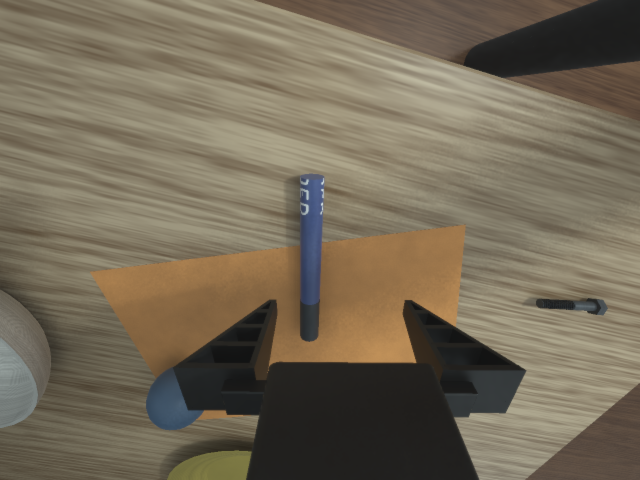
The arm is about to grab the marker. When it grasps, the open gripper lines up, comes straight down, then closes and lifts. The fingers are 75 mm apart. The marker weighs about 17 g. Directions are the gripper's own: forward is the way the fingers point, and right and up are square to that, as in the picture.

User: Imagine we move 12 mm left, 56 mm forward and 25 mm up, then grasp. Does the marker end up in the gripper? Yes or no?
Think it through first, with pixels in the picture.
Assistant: Open fingertips: (269, 228) and (372, 229)
Their height above the table: 4 mm
Way in: clear.
The fingers overlap it by 13 mm from their tips.
Width at the pads: 17 mm
Once gripped, the pads press on it head-on.
Weight: about 17 g
Center of mass: (310, 267), 31 mm horizontally from the middle of where it's gripped
The pads can hold that.
Answer: Yes

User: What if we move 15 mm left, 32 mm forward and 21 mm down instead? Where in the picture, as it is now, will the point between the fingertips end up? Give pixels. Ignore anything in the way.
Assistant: (317, 299)

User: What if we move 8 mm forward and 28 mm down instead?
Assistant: (338, 331)

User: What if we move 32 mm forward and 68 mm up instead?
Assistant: (340, 178)

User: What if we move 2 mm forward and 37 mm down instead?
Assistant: (338, 348)

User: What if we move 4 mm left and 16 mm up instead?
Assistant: (334, 284)

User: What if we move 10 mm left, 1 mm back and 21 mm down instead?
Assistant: (322, 333)

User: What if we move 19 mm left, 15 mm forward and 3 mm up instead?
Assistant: (309, 287)
